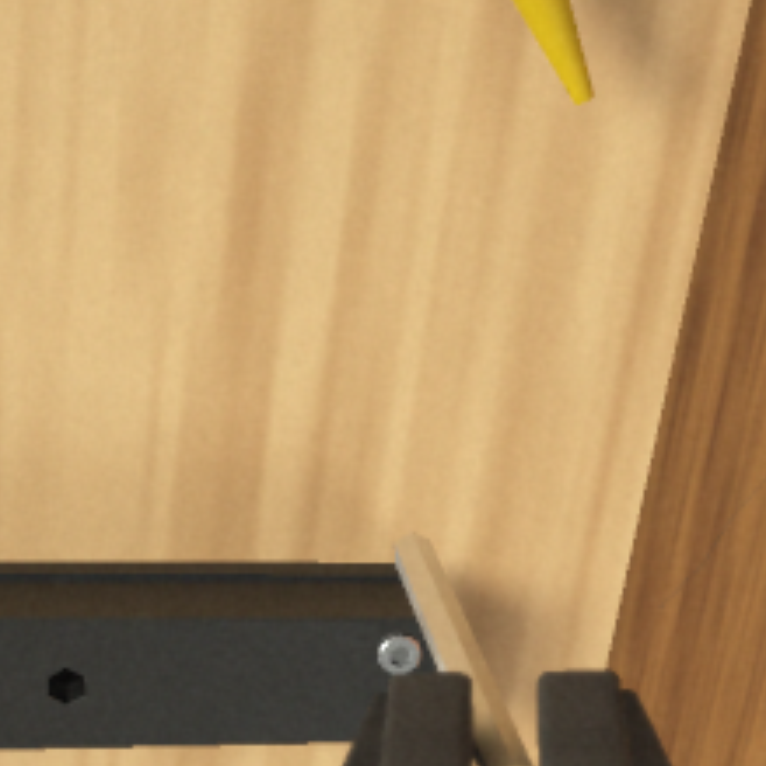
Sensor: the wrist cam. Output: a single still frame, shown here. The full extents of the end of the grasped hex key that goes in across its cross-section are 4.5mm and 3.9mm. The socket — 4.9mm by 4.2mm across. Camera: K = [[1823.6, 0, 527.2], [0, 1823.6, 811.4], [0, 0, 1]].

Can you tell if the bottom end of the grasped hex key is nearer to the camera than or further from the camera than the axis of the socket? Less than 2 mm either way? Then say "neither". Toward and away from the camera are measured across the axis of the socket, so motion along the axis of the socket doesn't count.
nearer
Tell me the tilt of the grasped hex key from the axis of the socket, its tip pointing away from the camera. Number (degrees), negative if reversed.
0.0
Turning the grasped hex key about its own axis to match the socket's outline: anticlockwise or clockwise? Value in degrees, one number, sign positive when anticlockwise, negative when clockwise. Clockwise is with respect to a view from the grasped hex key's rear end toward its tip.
-5.7
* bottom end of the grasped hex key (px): (412, 550)
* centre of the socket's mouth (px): (67, 686)
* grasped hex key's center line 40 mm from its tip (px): (486, 724)
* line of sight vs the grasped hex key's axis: 24.4 degrees
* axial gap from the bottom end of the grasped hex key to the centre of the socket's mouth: 26.1 mm
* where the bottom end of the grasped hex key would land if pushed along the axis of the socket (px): (375, 465)
